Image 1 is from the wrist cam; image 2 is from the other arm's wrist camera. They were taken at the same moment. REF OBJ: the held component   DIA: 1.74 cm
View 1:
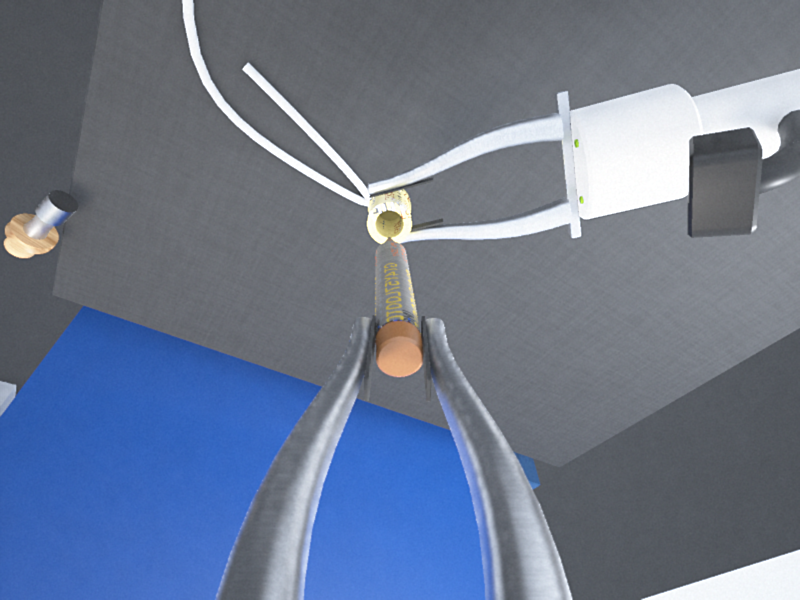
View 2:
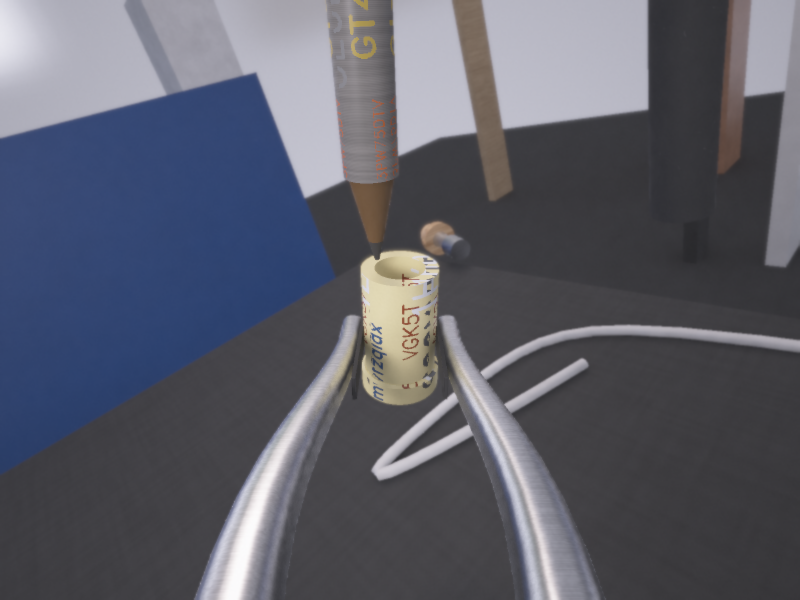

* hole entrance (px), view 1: (389, 224)
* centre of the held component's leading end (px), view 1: (389, 238)
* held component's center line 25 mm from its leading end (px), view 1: (390, 252)
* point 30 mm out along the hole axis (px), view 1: (389, 238)
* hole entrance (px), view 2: (400, 267)
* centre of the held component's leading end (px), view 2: (377, 259)
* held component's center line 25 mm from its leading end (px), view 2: (372, 189)
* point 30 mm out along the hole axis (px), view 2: (400, 181)
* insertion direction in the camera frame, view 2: [0.00, 0.86, 0.51]
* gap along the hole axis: 2.0 mm
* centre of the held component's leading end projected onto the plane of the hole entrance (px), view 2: (377, 264)
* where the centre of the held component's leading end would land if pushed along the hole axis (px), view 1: (389, 237)
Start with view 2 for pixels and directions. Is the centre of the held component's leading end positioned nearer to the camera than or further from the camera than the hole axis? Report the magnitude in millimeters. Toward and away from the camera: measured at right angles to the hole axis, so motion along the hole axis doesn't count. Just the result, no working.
2.6 mm further
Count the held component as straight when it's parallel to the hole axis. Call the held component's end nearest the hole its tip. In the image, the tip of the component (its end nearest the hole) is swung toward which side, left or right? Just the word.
right
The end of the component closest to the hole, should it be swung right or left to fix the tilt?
It should be swung left.
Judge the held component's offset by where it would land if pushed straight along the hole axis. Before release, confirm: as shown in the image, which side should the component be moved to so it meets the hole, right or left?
Right
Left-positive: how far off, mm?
7.9 mm
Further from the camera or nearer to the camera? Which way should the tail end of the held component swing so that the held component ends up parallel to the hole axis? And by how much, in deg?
1° further
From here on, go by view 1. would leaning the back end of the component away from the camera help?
no
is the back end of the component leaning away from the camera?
yes
